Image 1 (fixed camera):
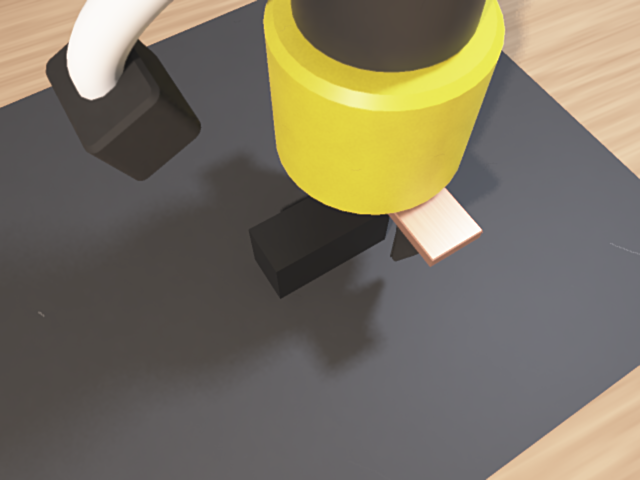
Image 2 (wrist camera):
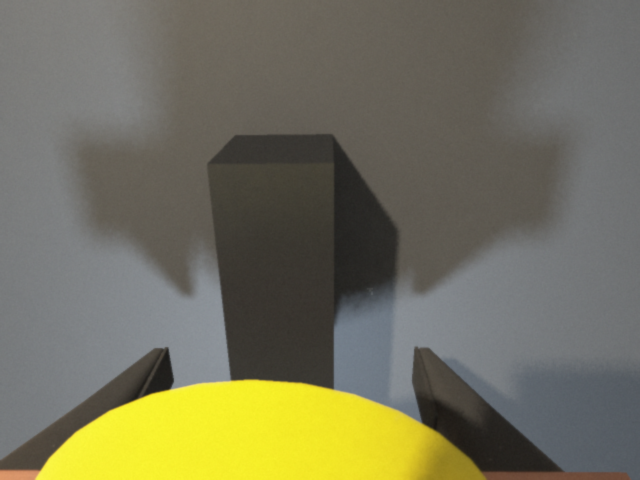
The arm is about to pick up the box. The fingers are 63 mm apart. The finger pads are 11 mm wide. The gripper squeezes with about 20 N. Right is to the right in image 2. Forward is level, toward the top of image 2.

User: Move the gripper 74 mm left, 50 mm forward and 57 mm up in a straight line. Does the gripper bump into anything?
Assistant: No
